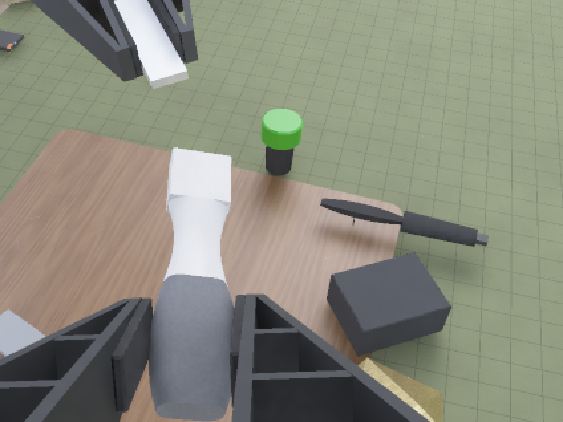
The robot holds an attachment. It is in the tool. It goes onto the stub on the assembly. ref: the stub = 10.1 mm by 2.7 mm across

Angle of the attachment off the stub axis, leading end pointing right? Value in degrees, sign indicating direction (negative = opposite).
21
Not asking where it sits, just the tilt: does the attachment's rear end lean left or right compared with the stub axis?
Left
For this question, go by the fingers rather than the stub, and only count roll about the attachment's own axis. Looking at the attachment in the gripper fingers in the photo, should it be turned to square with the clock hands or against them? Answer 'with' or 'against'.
against
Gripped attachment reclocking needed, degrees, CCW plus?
+15°
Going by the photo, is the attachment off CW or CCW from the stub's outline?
It's off 16° CW.
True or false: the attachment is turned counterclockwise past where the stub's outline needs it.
False
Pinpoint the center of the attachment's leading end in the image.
(200, 160)
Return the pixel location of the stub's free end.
(170, 79)
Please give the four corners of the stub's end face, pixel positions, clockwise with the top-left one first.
(151, 81), (187, 70), (188, 78), (153, 89)
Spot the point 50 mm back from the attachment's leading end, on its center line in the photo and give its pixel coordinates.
(193, 341)
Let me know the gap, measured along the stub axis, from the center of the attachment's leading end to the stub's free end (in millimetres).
31.7 mm
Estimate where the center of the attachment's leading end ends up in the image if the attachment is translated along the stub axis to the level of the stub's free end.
(161, 85)
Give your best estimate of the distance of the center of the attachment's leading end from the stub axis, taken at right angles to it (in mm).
2.9 mm
